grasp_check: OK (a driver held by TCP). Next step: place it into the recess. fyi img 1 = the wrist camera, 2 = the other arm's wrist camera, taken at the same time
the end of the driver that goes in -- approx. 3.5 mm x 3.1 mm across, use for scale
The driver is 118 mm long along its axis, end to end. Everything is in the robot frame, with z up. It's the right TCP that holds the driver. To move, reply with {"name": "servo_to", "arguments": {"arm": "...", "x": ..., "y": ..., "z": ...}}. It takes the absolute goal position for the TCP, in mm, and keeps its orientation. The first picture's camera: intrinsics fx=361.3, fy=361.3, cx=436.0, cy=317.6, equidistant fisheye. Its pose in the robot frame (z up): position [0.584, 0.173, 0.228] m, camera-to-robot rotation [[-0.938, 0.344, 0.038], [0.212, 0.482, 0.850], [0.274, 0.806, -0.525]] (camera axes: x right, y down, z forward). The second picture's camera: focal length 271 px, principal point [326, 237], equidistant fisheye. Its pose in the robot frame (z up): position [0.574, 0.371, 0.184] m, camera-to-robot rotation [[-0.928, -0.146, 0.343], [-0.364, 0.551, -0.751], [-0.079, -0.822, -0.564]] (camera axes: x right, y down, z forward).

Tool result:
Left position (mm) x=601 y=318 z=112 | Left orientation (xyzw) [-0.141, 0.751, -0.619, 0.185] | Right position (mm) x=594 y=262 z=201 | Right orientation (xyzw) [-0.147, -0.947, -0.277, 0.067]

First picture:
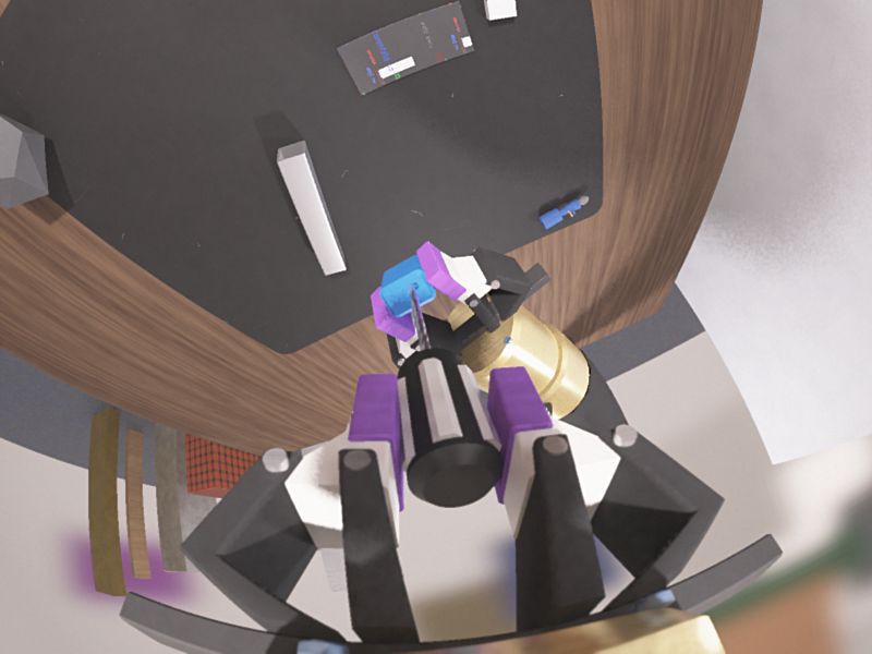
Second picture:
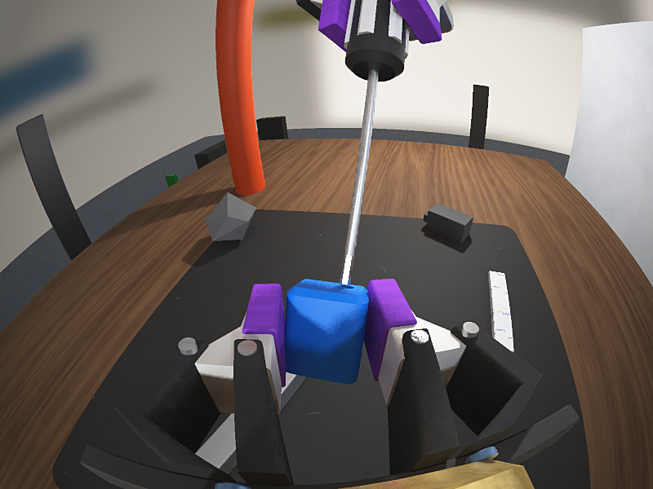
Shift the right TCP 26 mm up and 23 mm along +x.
{"name": "servo_to", "arguments": {"arm": "right", "x": 617, "y": 262, "z": 227}}
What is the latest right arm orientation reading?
[-0.147, -0.947, -0.277, 0.067]
